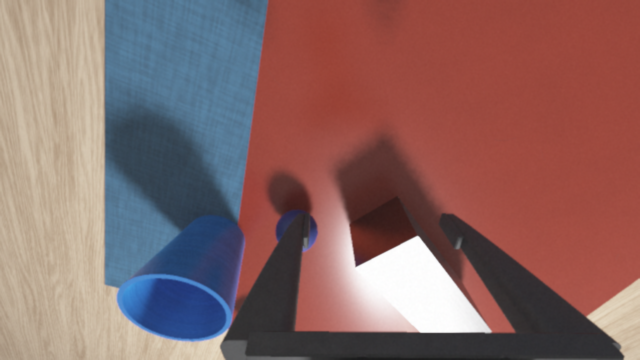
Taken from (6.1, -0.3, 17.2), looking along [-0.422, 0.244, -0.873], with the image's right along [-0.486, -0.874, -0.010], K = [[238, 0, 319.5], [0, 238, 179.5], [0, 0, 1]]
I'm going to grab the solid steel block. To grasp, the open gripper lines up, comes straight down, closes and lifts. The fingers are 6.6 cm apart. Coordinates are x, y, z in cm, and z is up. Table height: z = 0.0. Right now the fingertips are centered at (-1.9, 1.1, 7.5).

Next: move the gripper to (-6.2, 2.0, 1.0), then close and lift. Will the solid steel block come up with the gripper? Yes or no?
No

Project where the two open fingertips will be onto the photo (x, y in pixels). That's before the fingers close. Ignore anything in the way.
(331, 210) and (410, 210)

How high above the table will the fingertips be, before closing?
1.0 cm
